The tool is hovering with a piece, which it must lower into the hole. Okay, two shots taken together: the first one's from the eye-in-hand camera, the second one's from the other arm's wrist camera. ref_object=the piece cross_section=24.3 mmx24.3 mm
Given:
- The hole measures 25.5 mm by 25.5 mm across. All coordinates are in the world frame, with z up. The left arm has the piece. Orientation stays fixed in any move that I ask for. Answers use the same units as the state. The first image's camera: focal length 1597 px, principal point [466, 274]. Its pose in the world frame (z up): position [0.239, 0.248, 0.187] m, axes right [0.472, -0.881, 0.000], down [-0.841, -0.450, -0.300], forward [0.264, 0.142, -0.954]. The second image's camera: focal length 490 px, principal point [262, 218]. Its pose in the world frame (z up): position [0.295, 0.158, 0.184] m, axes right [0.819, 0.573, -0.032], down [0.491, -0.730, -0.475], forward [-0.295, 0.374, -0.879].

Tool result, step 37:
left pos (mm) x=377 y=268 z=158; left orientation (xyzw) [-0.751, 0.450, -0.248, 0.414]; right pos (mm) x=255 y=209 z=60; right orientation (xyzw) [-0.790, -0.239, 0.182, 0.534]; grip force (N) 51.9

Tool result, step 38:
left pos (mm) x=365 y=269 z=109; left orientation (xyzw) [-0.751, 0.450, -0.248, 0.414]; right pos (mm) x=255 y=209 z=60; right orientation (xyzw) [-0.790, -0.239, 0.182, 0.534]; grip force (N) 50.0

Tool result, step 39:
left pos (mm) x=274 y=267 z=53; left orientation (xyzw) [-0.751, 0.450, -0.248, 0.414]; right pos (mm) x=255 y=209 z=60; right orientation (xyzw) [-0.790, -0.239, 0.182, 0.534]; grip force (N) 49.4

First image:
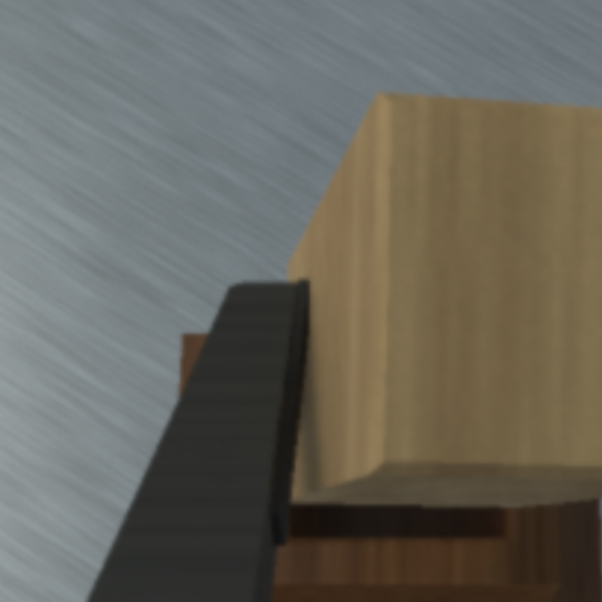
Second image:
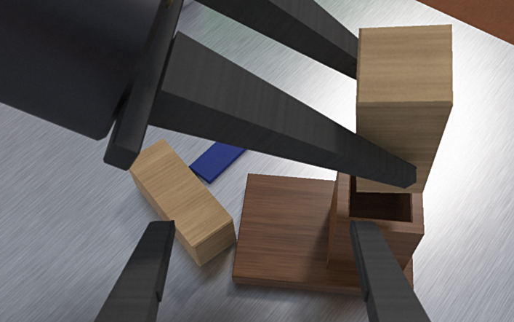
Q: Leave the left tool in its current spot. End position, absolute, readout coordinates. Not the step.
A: x=274 y=267 z=53
